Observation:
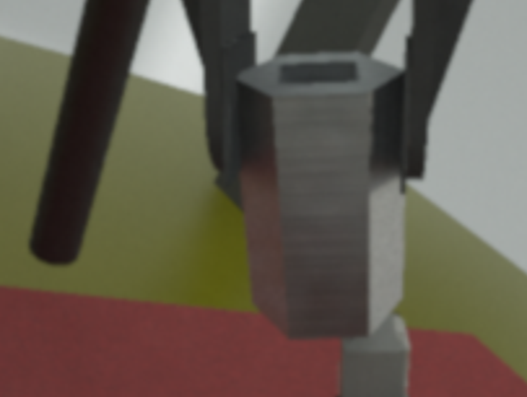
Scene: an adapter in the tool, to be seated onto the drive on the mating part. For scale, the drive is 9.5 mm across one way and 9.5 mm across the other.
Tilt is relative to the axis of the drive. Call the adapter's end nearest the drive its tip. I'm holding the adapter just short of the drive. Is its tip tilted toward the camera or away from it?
Away from the camera.
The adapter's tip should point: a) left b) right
a
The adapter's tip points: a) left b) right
b
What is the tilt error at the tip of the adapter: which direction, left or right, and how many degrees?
Right, 2.1°
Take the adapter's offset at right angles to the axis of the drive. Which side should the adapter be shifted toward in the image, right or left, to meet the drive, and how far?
Right, 7 mm
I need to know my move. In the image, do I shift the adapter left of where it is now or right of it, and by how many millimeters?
Right of it, 7 mm
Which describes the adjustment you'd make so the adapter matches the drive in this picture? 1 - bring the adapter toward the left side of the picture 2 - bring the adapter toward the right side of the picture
2
